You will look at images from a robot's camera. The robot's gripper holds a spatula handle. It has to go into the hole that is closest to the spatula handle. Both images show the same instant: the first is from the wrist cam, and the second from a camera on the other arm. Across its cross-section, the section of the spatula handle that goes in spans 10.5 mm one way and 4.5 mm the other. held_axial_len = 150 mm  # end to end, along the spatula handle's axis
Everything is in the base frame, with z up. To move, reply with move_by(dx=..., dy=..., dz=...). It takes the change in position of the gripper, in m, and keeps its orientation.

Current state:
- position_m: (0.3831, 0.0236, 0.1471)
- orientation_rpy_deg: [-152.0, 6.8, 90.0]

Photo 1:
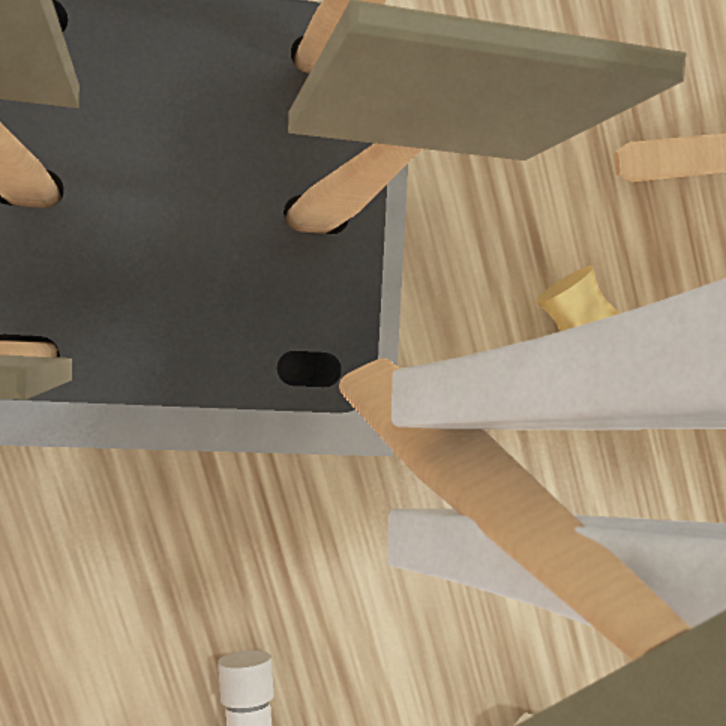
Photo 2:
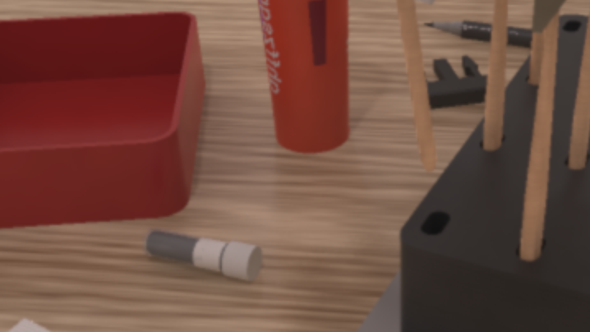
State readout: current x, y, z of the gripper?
(0.3831, 0.0236, 0.1471)
